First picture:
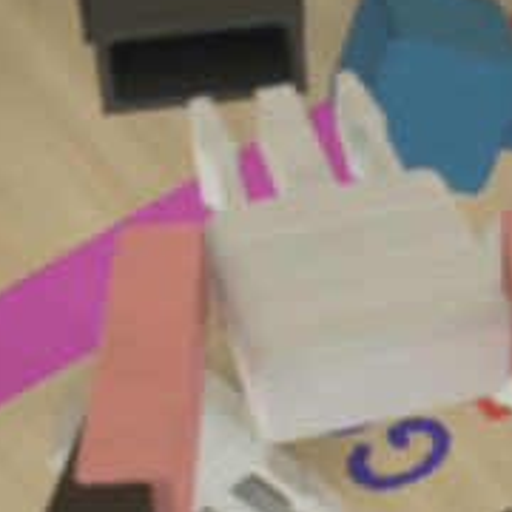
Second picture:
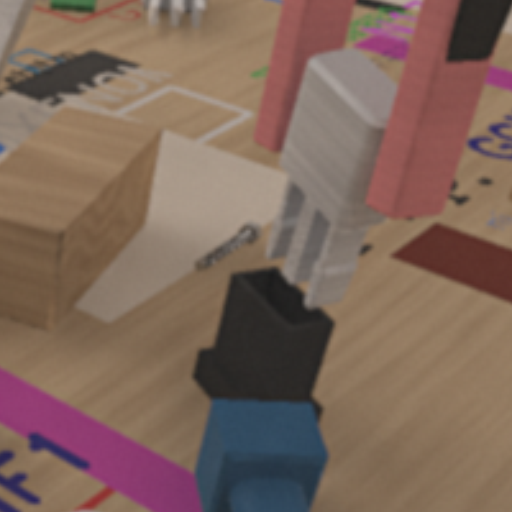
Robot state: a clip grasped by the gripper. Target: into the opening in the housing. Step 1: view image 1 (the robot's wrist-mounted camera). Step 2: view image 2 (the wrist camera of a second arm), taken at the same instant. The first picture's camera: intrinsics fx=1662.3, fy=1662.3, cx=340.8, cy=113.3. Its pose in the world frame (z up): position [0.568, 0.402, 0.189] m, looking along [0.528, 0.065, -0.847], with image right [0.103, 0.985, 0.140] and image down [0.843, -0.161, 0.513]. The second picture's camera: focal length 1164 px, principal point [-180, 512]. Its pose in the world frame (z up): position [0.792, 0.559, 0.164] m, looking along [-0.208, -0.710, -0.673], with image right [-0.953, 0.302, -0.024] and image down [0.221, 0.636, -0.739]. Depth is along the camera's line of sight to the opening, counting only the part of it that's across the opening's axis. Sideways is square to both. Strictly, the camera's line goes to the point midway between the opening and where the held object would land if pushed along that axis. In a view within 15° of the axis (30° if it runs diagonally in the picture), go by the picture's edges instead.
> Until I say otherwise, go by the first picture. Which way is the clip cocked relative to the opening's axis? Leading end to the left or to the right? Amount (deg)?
left, 7°
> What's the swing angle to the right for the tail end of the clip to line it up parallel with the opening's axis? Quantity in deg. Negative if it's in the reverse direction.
-7
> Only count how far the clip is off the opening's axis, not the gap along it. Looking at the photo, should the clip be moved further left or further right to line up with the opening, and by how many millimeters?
Further left, 6 mm
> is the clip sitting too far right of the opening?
yes
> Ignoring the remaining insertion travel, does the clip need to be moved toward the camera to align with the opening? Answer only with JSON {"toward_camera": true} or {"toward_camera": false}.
{"toward_camera": true}
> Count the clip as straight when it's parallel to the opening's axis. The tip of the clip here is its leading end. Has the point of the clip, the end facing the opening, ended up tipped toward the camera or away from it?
Toward the camera
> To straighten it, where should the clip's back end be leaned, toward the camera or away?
It should be leaned toward the camera.
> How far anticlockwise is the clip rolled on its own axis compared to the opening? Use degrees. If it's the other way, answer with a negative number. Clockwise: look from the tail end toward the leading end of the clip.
0
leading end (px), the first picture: [274, 113]
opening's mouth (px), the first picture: [202, 63]
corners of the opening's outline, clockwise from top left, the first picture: [105, 41], [291, 22], [295, 84], [114, 104]
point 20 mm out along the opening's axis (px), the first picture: [217, 170]
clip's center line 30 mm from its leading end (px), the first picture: [360, 310]
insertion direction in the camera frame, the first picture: [-0.14, -0.51, 0.85]
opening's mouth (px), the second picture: [281, 296]
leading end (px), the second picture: [302, 277]
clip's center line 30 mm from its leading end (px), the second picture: [350, 133]
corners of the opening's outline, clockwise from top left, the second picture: [240, 275], [273, 270], [325, 319], [290, 325]
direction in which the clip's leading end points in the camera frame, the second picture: [0.06, 0.63, 0.77]
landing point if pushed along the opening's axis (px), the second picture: [291, 315]
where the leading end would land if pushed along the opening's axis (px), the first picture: [265, 71]
